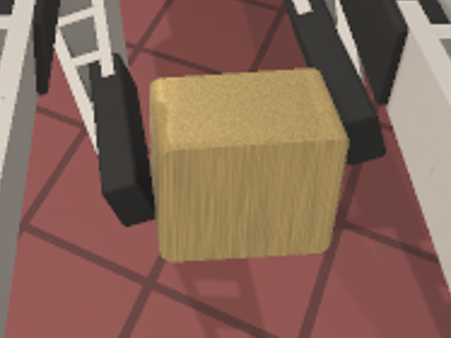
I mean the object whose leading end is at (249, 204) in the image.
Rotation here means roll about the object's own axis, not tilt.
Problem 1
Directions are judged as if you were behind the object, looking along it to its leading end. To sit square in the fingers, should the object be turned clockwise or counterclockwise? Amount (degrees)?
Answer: clockwise, 18°

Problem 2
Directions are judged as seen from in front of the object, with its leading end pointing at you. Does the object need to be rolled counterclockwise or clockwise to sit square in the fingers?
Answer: counterclockwise
